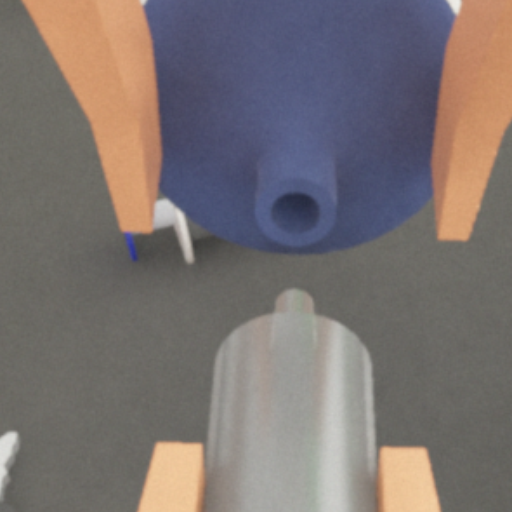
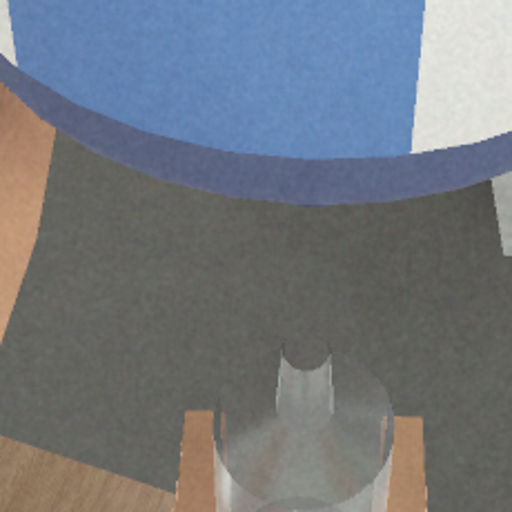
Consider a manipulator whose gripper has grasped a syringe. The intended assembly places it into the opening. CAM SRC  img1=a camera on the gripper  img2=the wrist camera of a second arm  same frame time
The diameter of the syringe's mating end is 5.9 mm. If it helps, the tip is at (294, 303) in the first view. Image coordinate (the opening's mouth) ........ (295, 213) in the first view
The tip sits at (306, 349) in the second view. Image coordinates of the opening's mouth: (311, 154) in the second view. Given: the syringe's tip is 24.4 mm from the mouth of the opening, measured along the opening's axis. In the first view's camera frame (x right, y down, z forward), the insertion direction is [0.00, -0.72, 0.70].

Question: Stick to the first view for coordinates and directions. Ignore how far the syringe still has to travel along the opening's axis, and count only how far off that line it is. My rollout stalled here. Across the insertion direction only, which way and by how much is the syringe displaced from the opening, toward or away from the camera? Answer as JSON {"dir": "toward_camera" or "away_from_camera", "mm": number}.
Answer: {"dir": "toward_camera", "mm": 3.3}
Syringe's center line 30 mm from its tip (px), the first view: (290, 481)
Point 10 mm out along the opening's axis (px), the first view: (294, 255)
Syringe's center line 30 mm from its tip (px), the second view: (301, 510)
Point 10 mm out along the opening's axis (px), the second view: (308, 227)
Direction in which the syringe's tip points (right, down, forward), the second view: [0.03, -0.79, -0.62]
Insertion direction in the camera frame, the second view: [0.03, -0.79, -0.62]
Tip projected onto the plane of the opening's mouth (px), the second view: (311, 184)
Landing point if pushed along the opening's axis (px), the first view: (296, 193)

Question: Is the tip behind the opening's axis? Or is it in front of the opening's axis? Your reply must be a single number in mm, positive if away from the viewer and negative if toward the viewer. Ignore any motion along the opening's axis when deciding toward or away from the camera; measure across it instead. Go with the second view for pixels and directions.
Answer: -3.3

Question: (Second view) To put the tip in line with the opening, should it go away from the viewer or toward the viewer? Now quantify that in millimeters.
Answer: Away, 3.3 mm
